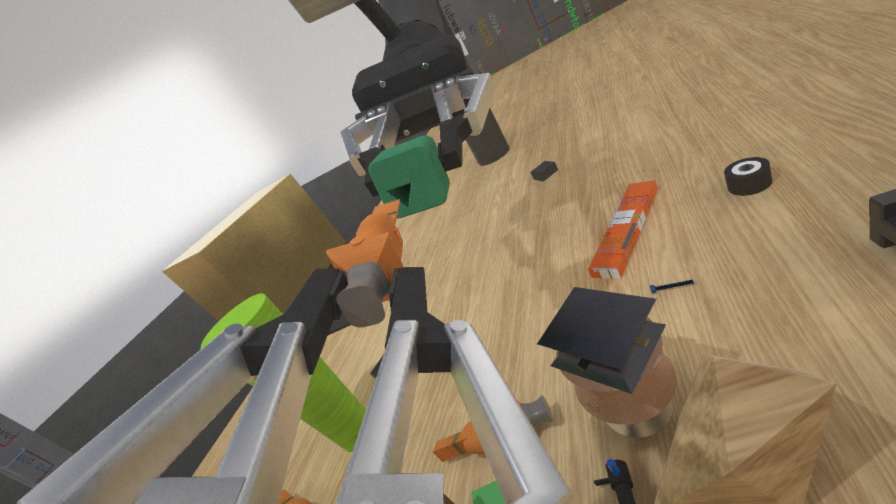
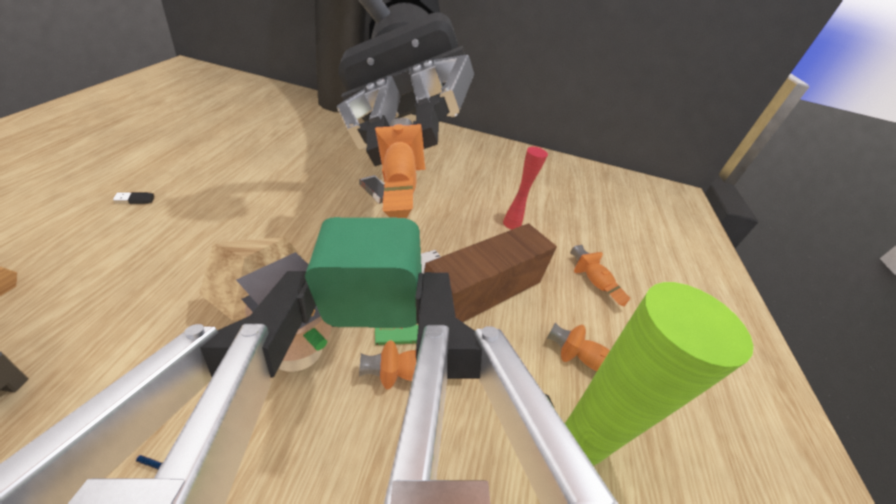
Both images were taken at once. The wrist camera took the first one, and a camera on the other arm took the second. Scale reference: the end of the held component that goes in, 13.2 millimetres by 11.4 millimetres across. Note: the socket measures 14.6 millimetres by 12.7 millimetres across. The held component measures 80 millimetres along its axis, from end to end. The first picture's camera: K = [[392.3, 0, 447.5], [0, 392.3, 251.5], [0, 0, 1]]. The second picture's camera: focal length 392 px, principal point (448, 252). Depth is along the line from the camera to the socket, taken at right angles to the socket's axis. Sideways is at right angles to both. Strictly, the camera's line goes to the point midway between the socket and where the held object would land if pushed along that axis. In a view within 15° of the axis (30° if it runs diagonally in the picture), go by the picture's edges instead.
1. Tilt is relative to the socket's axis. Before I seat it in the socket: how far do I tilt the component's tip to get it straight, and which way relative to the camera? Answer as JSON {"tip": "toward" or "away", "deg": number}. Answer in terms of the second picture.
{"tip": "away", "deg": 4}
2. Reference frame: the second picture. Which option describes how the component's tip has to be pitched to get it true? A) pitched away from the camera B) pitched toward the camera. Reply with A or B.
A
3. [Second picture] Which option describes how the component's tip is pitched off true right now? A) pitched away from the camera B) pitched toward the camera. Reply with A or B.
B
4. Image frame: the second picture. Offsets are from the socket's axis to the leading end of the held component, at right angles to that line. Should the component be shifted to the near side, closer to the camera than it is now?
No
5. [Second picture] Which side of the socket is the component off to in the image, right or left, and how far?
Right, 1.3 mm
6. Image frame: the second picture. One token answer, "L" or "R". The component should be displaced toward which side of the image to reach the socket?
L
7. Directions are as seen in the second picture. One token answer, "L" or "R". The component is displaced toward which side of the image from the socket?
R
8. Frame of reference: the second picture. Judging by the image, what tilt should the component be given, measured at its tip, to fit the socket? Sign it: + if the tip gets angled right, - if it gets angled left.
-3°
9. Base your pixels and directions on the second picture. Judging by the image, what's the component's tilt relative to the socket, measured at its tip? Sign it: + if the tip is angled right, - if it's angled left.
3°
